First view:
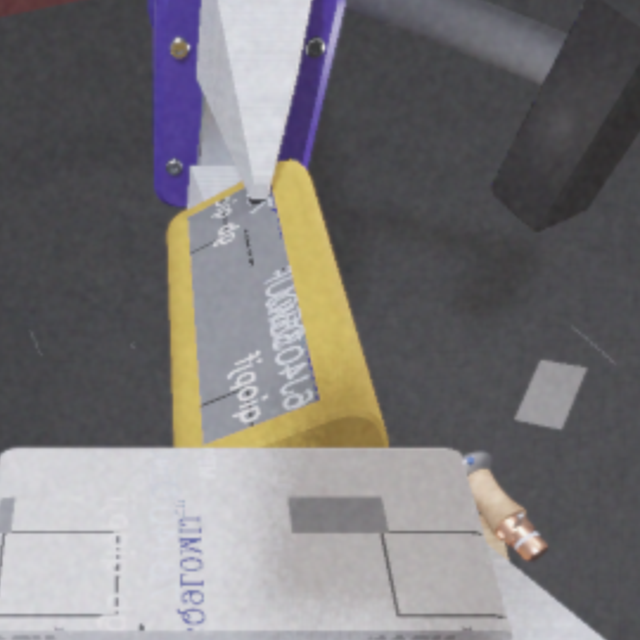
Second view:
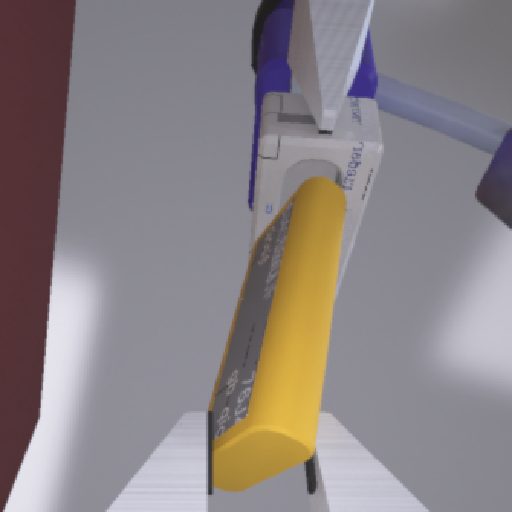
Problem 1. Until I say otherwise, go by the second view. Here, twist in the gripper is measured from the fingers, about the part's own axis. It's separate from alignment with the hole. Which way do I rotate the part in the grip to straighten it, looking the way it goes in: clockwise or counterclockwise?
counterclockwise

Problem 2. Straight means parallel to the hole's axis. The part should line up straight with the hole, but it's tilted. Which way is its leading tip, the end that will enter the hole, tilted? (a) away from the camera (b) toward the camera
a

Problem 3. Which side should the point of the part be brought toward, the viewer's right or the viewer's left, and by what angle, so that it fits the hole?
The viewer's left, 7°

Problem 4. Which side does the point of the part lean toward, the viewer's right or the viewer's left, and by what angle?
The viewer's right, 7°

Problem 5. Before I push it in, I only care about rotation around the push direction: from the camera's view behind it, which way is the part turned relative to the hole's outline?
Clockwise

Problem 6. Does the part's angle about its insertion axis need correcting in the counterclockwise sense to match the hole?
Yes.

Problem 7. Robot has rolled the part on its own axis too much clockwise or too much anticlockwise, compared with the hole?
clockwise

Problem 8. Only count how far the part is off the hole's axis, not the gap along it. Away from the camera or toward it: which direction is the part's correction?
Away from the camera.

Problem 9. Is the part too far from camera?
No

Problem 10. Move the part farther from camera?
Yes

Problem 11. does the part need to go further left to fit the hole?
no
